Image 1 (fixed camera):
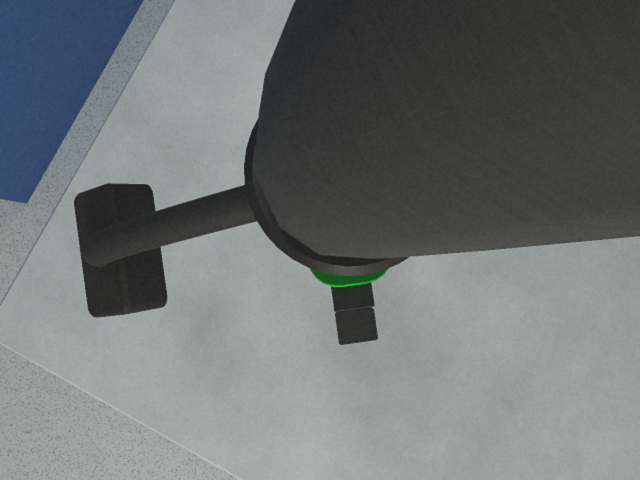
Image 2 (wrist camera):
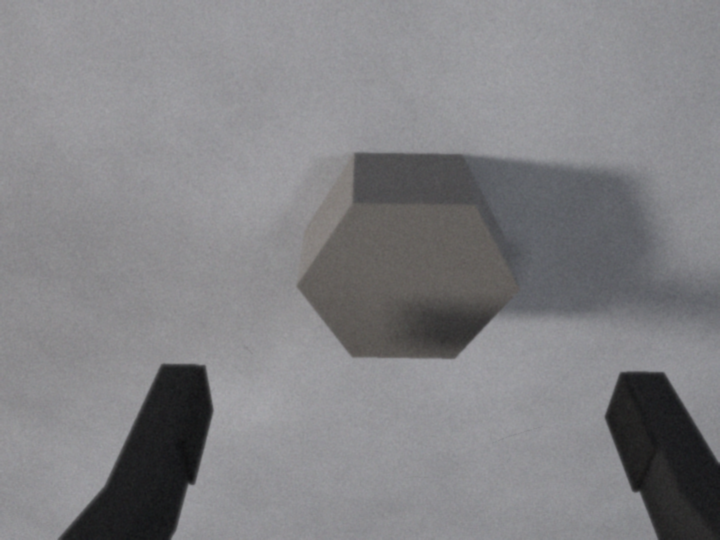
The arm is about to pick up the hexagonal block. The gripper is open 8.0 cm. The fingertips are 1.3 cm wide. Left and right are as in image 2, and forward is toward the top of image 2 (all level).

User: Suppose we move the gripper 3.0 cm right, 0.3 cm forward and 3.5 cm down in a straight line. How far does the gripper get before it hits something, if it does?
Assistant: About 3.6 cm
